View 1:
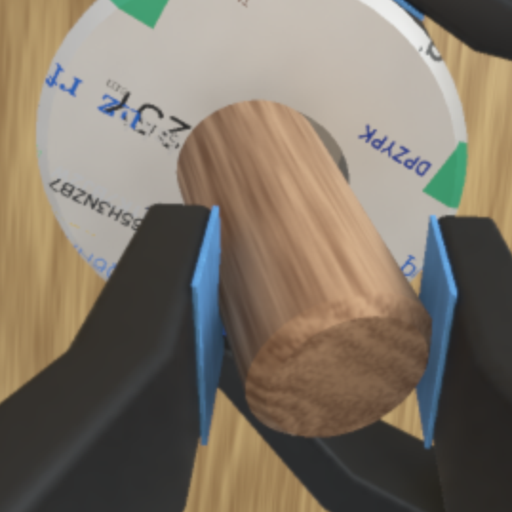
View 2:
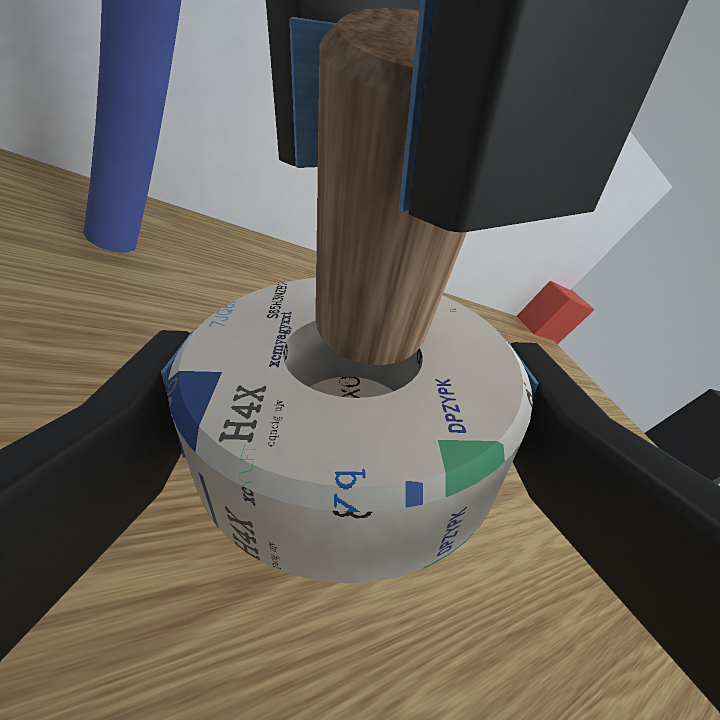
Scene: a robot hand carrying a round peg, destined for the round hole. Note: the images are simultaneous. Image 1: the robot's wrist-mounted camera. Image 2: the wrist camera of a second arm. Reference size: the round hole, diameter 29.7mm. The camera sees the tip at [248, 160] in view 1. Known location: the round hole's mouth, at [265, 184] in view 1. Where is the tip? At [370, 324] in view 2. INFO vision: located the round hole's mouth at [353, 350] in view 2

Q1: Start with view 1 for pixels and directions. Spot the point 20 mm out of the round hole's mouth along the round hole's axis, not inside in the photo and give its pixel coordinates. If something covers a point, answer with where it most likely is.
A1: [261, 242]

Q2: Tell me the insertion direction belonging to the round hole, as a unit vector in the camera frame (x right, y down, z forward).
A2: [-0.08, -0.53, 0.84]

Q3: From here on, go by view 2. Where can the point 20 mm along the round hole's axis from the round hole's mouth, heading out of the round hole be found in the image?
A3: [357, 262]

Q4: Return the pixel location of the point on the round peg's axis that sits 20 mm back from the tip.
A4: [385, 252]

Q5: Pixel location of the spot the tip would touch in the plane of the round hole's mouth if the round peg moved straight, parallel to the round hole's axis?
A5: [369, 337]

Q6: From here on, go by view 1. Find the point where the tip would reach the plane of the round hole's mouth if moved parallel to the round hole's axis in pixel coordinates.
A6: [249, 152]

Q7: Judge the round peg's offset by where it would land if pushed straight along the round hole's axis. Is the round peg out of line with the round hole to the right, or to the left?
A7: left

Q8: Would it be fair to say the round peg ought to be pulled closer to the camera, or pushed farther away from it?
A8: pushed

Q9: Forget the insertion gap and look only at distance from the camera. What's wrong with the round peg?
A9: Too close to the camera.

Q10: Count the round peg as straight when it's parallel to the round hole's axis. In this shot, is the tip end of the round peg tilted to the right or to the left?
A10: It's tilted to the left.

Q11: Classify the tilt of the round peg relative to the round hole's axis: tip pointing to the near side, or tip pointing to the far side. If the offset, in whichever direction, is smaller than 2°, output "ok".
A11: Near side

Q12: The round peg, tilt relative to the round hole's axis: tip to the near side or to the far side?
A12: Near side

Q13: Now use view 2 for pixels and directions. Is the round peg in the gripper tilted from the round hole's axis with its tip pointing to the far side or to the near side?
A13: Far side

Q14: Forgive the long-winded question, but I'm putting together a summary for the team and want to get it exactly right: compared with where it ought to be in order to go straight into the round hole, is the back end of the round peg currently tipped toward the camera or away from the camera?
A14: Toward
